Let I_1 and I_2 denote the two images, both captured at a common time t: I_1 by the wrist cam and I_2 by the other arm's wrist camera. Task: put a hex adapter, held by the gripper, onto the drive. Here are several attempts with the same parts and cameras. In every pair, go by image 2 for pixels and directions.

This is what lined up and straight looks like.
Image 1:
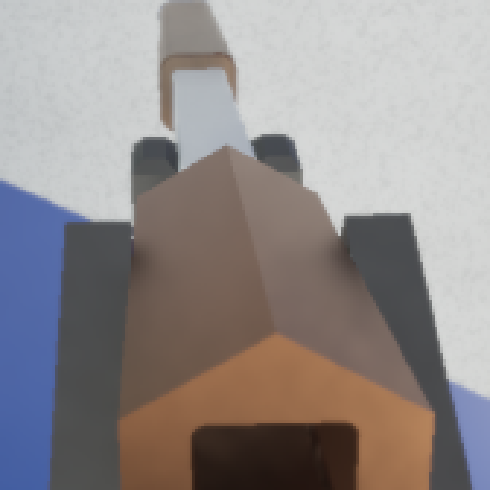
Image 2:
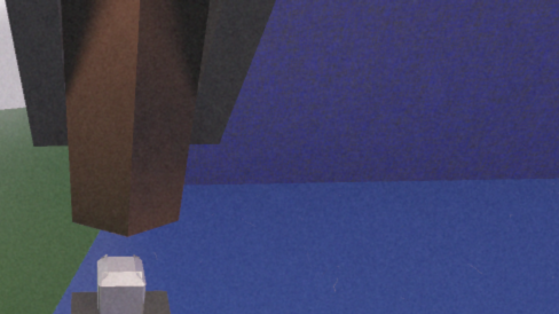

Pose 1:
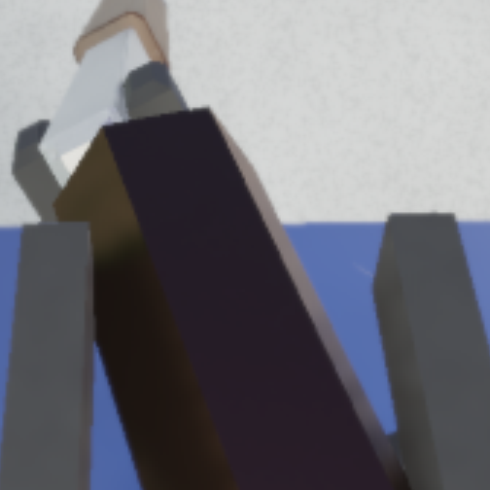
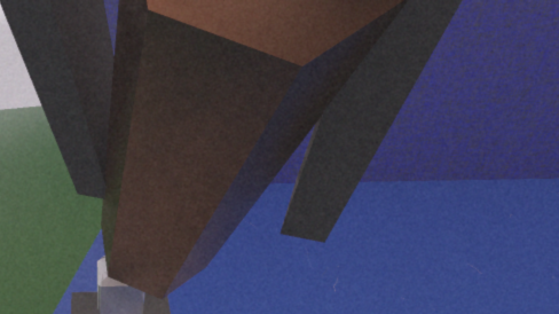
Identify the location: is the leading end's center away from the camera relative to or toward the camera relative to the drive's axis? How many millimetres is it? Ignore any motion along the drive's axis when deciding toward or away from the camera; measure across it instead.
2 mm toward

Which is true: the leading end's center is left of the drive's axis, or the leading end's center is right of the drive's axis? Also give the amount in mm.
6 mm right

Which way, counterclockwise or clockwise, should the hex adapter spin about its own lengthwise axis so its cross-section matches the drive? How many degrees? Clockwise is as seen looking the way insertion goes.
6° clockwise

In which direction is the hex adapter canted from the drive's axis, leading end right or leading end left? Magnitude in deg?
5° left

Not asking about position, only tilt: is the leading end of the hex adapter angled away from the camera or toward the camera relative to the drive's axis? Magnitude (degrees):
34° away
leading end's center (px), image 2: [152, 246]
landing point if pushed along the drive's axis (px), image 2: [150, 272]

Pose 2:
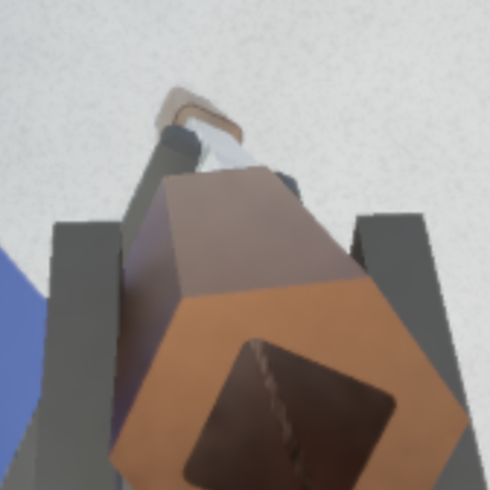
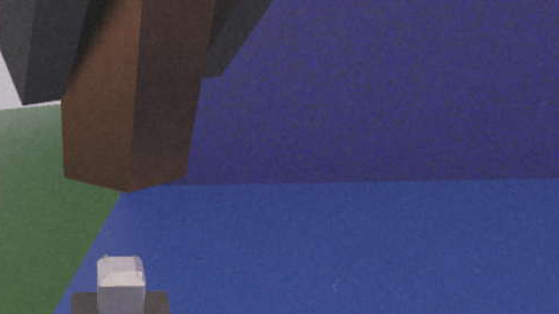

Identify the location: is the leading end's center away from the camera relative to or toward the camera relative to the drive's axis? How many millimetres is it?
4 mm toward

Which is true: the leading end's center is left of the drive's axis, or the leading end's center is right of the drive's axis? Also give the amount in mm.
1 mm left

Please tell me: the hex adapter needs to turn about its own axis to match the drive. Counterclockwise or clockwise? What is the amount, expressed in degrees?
1° clockwise

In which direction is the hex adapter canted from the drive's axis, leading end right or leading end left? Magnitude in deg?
1° left

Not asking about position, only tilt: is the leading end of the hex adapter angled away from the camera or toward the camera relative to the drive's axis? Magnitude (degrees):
1° away
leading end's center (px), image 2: [122, 165]
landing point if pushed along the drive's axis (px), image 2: [118, 274]

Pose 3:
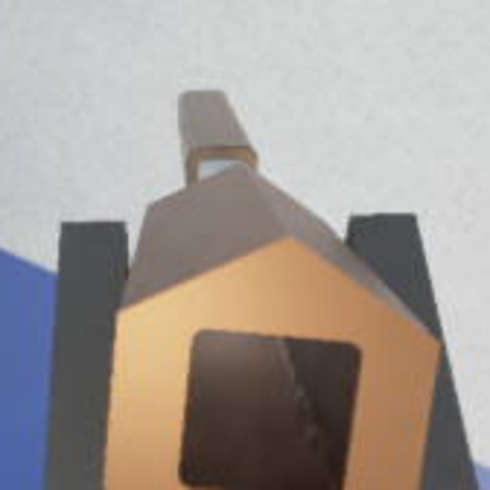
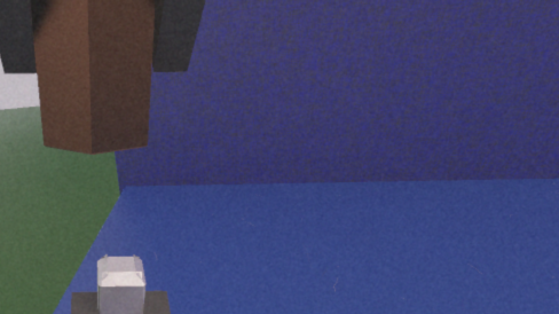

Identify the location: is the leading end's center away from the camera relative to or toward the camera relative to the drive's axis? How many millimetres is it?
10 mm away

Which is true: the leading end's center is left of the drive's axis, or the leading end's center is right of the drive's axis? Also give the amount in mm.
5 mm left

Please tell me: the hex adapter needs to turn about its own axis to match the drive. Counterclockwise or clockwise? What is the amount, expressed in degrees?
7° counterclockwise

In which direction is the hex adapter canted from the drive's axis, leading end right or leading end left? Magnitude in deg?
1° right

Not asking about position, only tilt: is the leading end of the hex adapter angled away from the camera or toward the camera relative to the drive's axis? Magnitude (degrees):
5° toward
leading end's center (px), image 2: [98, 139]
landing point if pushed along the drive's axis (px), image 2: [98, 238]
